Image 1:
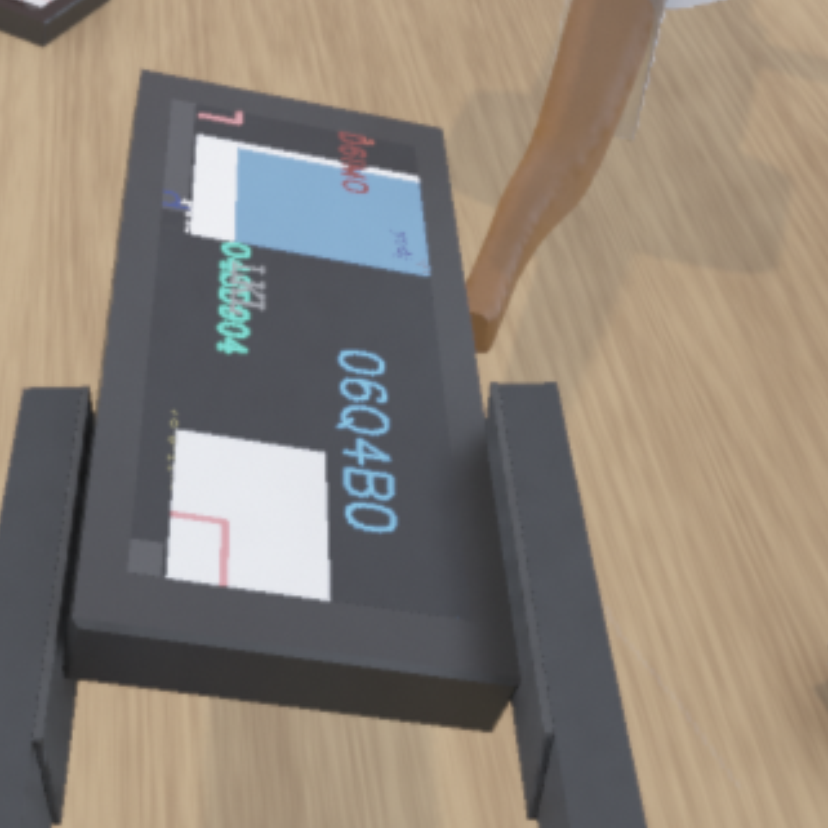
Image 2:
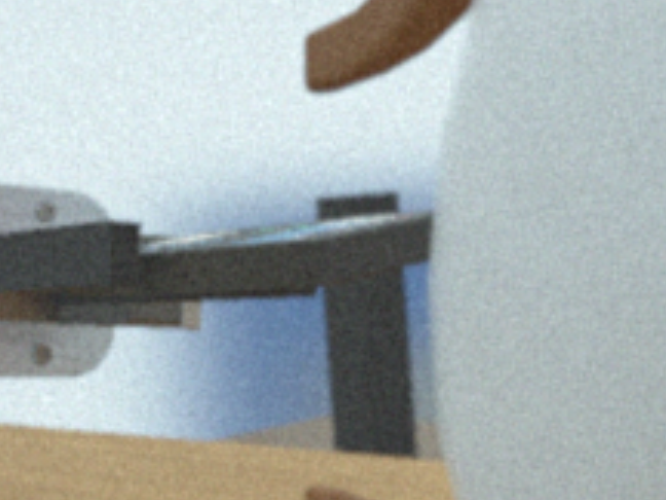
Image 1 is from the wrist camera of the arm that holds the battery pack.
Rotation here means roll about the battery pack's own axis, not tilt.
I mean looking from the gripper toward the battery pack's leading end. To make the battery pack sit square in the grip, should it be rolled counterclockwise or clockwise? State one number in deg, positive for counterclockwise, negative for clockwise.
13.3
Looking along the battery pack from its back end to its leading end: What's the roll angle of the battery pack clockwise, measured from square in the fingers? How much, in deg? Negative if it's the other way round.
13.3
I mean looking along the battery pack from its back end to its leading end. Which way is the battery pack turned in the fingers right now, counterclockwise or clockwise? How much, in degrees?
13.3 deg clockwise
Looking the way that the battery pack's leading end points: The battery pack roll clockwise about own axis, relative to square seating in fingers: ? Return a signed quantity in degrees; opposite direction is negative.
13.3
